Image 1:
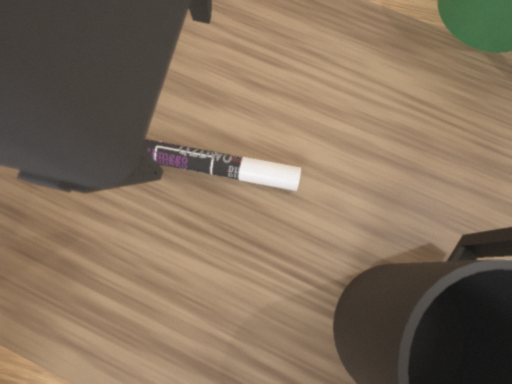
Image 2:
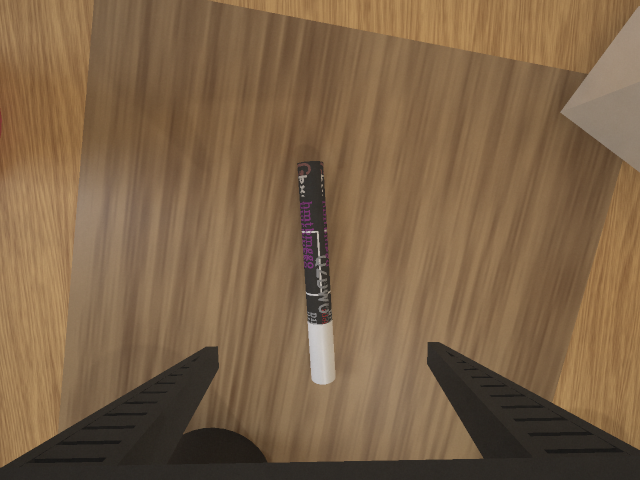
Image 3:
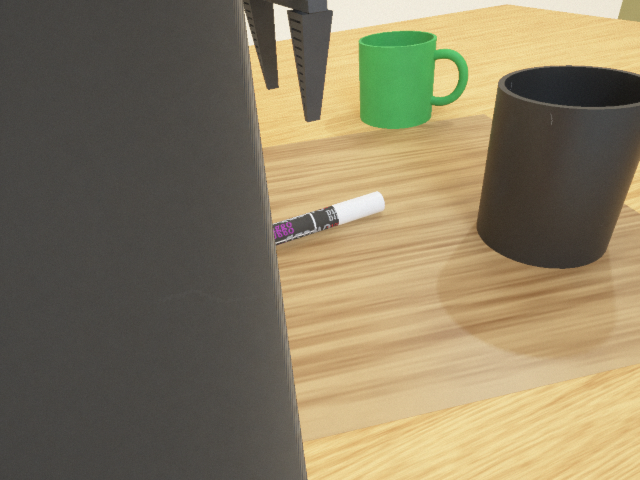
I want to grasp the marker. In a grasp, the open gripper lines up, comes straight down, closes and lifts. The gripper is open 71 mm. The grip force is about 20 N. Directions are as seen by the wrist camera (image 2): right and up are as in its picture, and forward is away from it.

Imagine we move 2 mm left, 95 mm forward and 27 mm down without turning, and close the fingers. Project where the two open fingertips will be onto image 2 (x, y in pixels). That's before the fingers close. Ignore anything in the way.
[264, 341] and [371, 339]

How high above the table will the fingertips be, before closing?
8 mm

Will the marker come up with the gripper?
Yes.
